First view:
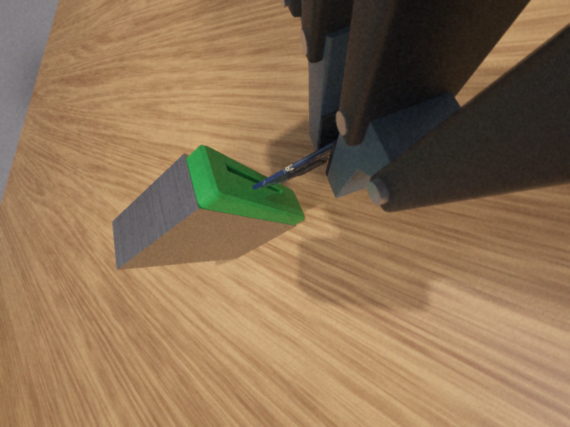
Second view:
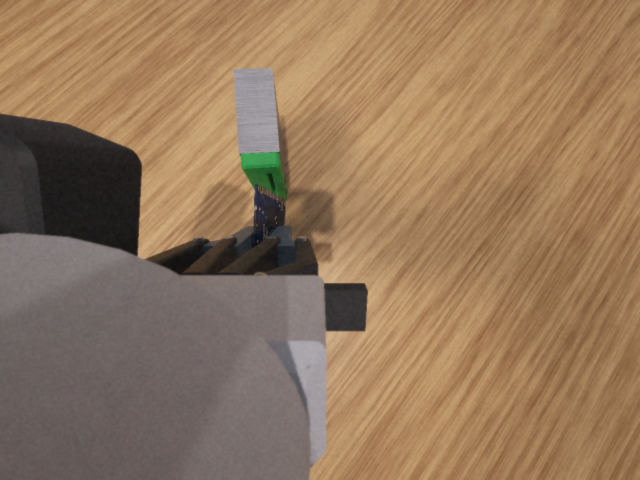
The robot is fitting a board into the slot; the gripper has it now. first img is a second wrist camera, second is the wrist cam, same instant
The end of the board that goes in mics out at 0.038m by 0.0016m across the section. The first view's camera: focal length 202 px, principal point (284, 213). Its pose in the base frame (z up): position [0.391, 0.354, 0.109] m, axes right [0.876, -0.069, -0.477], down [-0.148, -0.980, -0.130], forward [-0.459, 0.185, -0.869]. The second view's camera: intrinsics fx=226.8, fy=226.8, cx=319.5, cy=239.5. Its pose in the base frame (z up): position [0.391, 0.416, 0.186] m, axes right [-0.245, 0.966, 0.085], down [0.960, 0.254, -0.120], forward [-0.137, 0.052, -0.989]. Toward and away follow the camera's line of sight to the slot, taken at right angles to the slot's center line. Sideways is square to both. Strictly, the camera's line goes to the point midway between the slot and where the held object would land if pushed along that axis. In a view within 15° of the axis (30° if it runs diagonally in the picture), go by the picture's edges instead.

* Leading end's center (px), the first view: (272, 183)
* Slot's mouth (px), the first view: (259, 181)
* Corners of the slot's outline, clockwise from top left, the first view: (226, 164), (281, 189), (282, 194), (228, 170)
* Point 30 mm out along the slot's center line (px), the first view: (319, 139)
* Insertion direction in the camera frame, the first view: [-0.80, 0.47, 0.37]
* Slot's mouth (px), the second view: (273, 185)
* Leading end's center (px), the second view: (271, 192)
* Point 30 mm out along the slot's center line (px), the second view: (276, 230)
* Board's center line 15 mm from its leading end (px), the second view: (271, 214)
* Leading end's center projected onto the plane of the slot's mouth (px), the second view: (271, 188)
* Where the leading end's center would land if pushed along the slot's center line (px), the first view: (266, 187)

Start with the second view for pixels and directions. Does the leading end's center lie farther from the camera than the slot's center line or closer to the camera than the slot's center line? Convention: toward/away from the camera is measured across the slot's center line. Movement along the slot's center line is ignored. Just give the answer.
Farther

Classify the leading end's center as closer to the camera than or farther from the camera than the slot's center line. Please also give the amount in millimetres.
4 mm farther

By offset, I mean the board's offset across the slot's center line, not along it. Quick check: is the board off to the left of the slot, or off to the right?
It's off to the left.

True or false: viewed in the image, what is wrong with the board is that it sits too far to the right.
False

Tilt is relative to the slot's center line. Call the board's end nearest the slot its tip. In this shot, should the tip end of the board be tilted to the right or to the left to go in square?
It should be tilted to the left.

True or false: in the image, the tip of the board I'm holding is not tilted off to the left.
True

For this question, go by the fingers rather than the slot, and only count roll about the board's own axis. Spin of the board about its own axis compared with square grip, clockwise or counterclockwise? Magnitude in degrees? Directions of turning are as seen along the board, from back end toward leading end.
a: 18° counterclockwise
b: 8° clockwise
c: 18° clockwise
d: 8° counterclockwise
a

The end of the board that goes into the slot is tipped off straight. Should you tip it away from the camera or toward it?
away

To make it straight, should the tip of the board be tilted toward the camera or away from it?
The tip should be tilted 2° away from the camera.

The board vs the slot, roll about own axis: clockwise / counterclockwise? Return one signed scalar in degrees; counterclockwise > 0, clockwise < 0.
23

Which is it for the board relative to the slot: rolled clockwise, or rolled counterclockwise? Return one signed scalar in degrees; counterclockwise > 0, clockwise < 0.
23
